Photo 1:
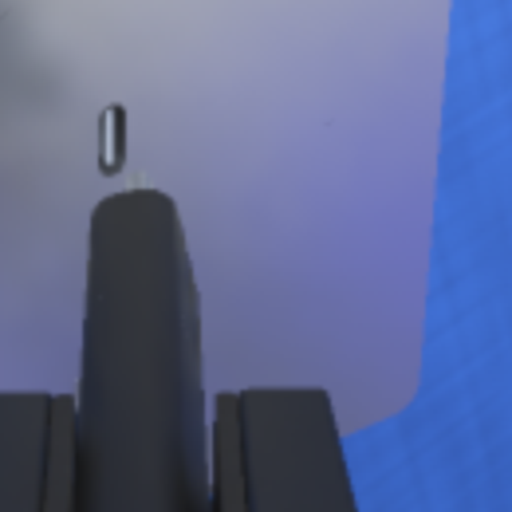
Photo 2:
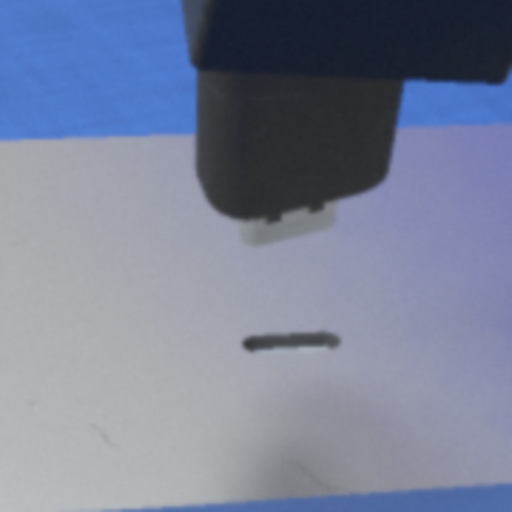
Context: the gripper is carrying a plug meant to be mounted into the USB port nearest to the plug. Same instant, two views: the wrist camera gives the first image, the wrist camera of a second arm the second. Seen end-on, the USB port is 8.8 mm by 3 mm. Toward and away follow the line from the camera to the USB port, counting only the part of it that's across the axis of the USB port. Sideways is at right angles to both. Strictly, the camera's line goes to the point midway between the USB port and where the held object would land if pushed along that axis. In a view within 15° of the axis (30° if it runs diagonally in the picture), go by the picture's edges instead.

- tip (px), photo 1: (145, 206)
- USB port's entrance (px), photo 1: (112, 140)
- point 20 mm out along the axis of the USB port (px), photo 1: (197, 266)
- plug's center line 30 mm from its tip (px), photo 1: (144, 477)
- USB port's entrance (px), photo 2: (291, 342)
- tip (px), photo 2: (287, 228)
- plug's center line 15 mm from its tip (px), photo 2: (299, 98)
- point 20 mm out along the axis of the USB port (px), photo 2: (299, 124)
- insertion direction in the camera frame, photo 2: [-0.04, 0.75, 0.66]
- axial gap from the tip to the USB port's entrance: 12 mm
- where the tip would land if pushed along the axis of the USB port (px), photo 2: (283, 351)
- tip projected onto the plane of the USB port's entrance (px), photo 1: (99, 136)
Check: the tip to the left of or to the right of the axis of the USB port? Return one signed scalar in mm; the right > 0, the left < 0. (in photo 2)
-1
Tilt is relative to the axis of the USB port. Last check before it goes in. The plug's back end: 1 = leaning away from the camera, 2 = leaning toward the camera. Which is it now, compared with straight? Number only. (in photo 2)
2
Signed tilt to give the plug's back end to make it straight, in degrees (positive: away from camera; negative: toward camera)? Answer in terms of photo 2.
+24°
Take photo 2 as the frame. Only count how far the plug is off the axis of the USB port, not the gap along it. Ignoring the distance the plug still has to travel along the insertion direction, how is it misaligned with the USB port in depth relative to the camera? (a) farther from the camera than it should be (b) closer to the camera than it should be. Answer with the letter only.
b
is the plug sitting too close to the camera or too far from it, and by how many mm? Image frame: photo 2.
too close to the camera, 2 mm
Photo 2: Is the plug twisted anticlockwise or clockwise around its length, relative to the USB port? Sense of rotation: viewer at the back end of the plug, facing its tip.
anticlockwise
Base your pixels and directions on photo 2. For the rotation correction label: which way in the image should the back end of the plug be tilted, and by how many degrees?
Left, 2°
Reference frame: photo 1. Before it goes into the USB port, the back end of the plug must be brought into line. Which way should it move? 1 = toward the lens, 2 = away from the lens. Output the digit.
2
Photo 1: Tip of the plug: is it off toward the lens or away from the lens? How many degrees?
Away from the lens, 13°
